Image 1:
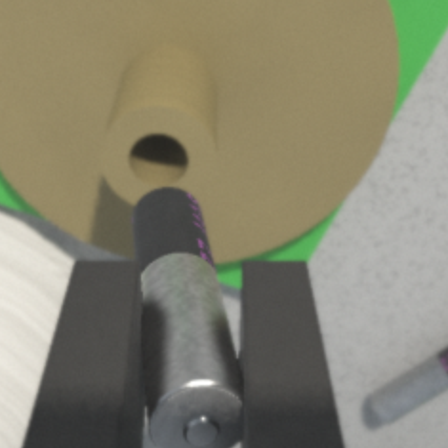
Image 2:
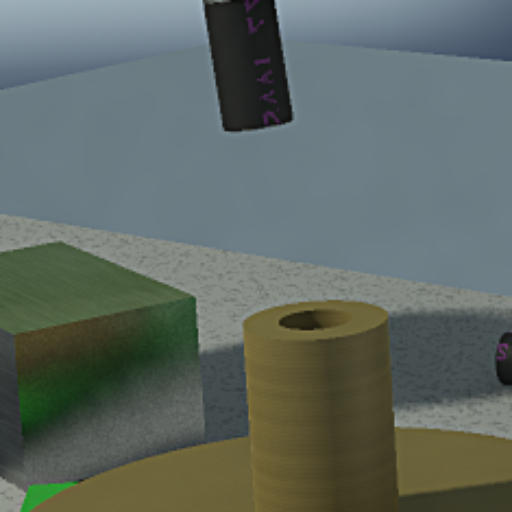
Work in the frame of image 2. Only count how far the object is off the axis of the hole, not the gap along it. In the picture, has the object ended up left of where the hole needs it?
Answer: Yes

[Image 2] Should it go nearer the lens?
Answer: Yes

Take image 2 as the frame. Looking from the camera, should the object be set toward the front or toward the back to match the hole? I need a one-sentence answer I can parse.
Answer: It should be set toward the front.

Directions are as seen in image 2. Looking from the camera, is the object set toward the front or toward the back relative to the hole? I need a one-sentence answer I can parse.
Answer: It is set toward the back.

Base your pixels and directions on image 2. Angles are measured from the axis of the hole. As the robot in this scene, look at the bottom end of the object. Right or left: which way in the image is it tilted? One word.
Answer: right

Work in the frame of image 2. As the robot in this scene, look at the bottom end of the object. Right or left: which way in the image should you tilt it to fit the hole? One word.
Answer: left

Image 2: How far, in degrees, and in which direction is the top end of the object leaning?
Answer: 5° to the left

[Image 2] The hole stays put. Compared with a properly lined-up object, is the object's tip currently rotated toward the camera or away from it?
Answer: The tip is rotated 6° toward the camera.
